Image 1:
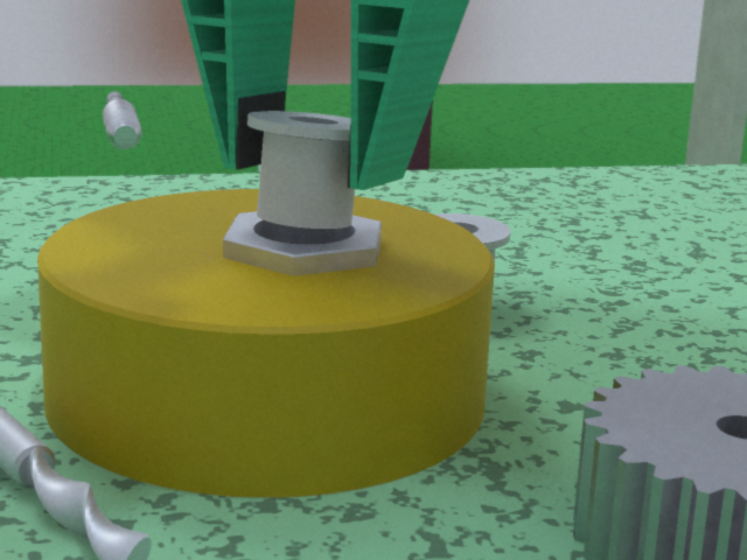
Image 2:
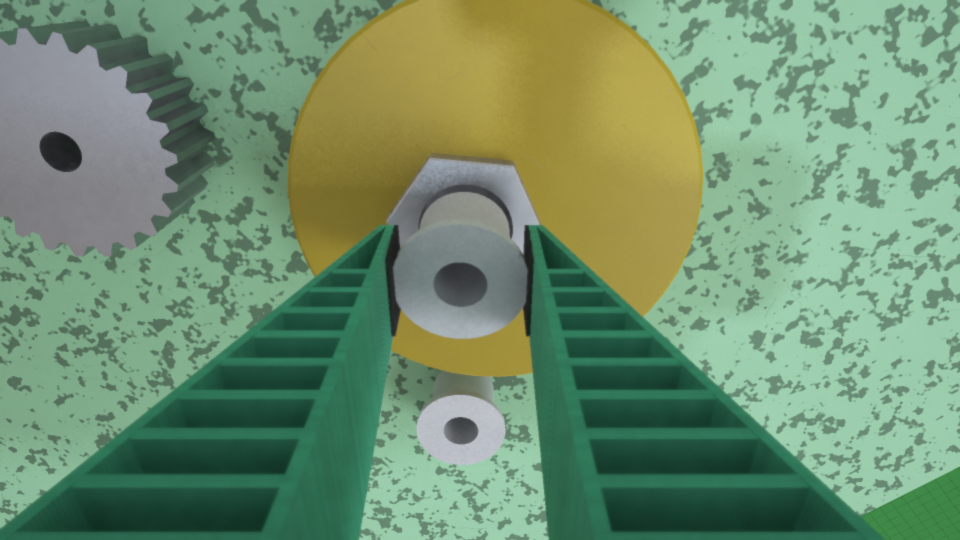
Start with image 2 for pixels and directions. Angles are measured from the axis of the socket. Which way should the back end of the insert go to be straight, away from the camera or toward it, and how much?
Toward the camera, 7.2 degrees.
